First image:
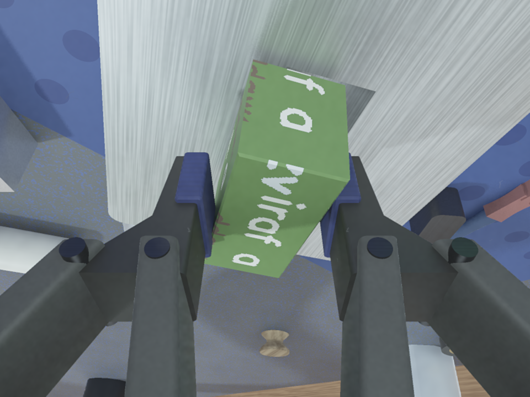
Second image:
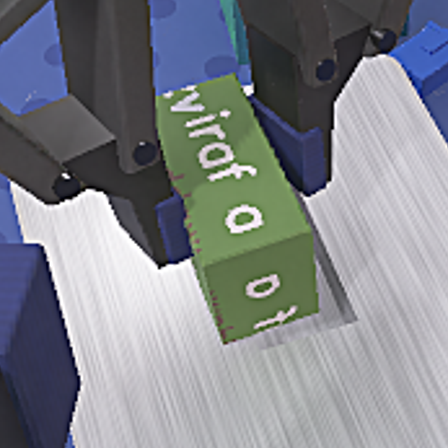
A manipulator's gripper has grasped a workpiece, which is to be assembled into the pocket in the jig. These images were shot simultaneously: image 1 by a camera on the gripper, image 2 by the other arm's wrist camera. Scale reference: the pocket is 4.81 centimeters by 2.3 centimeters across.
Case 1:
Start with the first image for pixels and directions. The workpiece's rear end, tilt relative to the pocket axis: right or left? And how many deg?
Left, 2.0°
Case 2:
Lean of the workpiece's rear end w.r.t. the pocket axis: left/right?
Left
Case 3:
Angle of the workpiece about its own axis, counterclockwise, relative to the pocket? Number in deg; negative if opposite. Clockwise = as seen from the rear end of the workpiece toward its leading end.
1.3
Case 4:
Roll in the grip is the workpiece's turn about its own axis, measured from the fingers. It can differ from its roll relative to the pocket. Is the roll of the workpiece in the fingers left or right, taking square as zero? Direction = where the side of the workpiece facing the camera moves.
Right
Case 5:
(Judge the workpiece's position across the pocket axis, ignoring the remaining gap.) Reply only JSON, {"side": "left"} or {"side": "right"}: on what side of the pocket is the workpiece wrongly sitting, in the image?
{"side": "left"}
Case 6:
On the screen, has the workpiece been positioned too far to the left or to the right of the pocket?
It has been positioned too far to the left.
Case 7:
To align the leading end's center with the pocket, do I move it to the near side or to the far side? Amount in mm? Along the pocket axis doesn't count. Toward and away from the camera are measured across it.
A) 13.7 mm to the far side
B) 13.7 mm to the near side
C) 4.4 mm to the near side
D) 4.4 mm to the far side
D
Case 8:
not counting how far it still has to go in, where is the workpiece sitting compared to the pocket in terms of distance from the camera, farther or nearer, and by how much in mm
nearer, 4.4 mm
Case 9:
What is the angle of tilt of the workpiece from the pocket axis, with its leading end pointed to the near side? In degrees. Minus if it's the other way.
-1.0
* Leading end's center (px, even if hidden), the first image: (272, 139)
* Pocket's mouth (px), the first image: (297, 144)
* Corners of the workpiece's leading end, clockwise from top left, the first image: (254, 60), (342, 84), (284, 195), (219, 180)
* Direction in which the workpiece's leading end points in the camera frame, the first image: [0.08, -0.81, 0.59]
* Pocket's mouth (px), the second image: (275, 253)
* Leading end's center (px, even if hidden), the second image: (237, 249)
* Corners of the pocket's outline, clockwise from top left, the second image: (198, 192), (289, 167), (358, 320), (259, 351)
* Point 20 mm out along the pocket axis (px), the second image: (270, 195)
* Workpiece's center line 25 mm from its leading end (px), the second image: (222, 175)
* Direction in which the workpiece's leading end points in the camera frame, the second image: [0.04, 0.52, 0.85]
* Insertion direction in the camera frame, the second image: [0.00, 0.53, 0.85]
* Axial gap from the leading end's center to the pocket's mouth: 2.6 mm
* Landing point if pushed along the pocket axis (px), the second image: (238, 256)
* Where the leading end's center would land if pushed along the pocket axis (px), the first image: (272, 132)
